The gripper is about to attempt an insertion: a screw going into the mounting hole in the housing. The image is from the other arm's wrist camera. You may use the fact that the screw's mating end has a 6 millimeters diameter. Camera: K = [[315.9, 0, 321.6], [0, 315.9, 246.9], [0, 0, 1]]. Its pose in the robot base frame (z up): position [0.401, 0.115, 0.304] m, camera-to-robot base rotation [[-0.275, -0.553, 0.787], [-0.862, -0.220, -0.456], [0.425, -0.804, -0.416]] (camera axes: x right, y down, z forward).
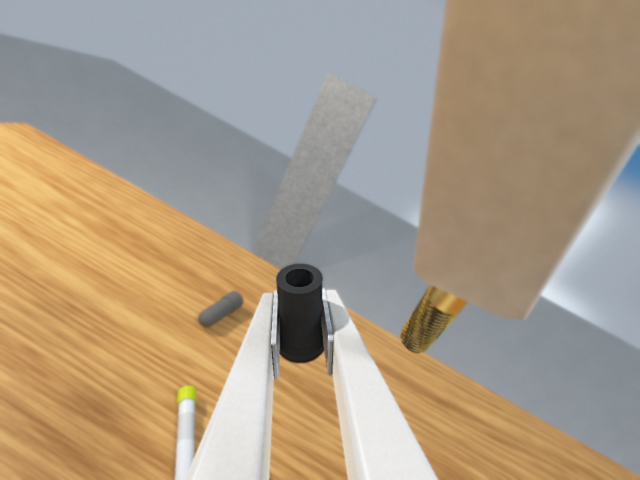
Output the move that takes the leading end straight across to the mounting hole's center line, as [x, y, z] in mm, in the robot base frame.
[25.4, 15.5, -7.2]
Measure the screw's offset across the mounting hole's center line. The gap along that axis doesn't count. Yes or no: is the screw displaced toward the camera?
Yes
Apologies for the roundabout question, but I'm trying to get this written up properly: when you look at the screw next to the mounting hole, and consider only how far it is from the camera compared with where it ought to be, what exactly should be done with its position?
Move it farther from the camera
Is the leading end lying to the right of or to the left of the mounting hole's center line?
right
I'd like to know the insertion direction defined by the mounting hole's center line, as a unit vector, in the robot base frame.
[0.00, -0.42, -0.91]
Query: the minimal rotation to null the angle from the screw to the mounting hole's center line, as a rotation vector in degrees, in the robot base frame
[0, 14, -7]
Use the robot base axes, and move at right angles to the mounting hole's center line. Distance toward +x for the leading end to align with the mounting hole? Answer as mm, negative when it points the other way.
+25.4
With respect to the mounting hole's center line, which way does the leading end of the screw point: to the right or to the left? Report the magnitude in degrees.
left, 6°
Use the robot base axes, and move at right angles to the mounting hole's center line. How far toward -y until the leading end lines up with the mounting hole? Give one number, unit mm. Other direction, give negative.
-15.5
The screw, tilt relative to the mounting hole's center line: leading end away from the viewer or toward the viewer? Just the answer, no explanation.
away
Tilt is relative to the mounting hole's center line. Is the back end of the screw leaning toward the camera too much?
Yes
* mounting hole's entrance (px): (299, 277)
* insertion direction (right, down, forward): [-0.02, 0.82, 0.57]
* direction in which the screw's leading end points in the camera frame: [-0.09, 0.64, 0.76]
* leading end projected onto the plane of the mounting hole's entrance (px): (412, 344)
